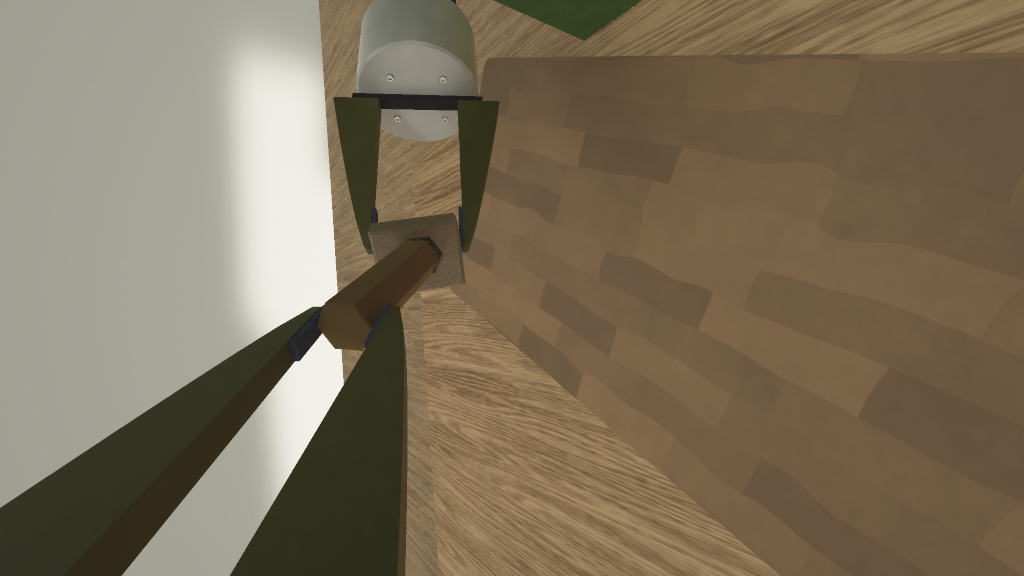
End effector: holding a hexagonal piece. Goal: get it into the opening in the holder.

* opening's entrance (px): (421, 256)
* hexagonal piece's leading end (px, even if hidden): (419, 257)
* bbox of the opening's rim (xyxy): [401, 237, 441, 273]
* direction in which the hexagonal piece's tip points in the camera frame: [0.15, -0.39, 0.91]
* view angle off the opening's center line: 18 degrees
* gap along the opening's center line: 5 mm
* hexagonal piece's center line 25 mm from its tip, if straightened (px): (421, 273)
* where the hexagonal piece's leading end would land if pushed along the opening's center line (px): (419, 254)
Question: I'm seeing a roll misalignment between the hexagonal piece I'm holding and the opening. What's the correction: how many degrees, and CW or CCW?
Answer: 4° CCW
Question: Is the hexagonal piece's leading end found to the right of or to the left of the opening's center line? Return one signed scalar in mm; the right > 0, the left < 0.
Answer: -1
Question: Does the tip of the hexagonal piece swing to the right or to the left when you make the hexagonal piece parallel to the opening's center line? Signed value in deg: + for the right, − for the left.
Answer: -22
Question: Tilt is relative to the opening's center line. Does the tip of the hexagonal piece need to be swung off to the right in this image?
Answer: No.
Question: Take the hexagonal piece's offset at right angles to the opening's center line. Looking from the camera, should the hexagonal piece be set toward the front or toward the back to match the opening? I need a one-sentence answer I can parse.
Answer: It should be set toward the back.
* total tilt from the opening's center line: 22 degrees
